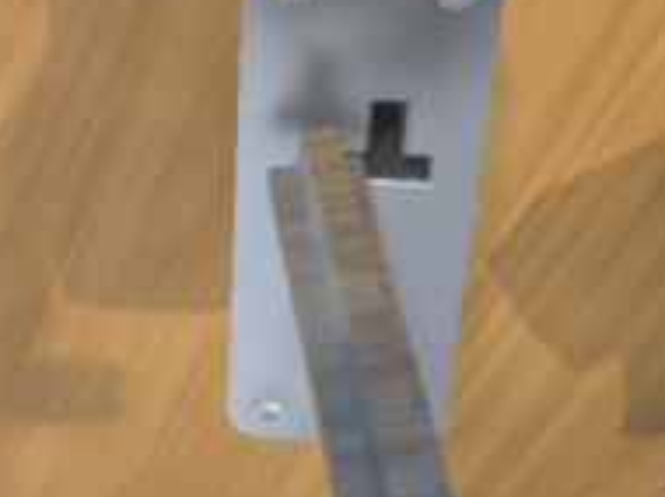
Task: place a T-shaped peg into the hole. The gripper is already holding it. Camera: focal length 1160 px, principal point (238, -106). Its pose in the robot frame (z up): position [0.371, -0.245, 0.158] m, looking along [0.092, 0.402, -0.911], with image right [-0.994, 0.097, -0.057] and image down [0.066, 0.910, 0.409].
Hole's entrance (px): (386, 144)
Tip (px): (315, 152)
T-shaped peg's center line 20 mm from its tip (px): (358, 326)
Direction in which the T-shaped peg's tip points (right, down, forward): [-0.17, -0.74, 0.65]
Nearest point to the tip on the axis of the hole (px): (390, 177)
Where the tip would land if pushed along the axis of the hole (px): (315, 120)

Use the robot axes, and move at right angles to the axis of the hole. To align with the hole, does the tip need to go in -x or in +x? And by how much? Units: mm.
8 mm -x

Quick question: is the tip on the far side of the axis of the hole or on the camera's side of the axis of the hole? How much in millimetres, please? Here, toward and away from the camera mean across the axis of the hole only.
4 mm to the camera's side

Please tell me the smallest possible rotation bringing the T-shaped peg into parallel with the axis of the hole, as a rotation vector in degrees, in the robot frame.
[25, 11, 0]

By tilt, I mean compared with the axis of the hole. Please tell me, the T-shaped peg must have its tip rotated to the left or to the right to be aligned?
To the right.

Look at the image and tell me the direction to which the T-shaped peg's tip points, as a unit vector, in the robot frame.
[0.18, -0.43, -0.89]

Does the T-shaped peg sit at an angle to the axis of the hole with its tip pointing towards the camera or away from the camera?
Towards
